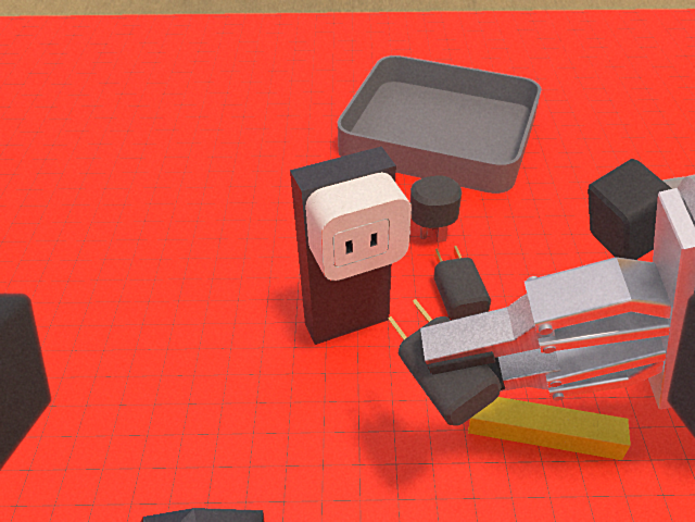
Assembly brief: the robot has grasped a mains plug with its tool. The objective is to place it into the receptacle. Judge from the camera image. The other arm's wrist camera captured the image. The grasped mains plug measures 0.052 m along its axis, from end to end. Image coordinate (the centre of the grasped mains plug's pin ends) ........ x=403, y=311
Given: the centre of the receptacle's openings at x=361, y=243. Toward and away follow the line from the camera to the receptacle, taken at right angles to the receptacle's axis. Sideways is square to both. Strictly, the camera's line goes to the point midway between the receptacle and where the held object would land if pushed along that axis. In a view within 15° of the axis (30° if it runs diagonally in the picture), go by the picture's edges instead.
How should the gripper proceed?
Swing the mains plug's rear end 5.5 degrees left and 2.5 degrees to the near side, pivoting on its leading end. Roll it 20.4 degrees clockwise, as seen from its rear end. Then slide it straight in.
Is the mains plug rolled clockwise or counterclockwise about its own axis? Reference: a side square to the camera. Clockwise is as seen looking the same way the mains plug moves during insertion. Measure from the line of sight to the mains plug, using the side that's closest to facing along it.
clockwise
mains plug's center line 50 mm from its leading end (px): x=472, y=400
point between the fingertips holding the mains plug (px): x=434, y=365
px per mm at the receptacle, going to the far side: 1.4
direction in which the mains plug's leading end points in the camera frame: [-0.48, -0.62, 0.61]
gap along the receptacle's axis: 45.2 mm
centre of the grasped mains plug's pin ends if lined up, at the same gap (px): x=403, y=311
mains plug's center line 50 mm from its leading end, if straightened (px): x=460, y=405
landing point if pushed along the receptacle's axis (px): x=361, y=243
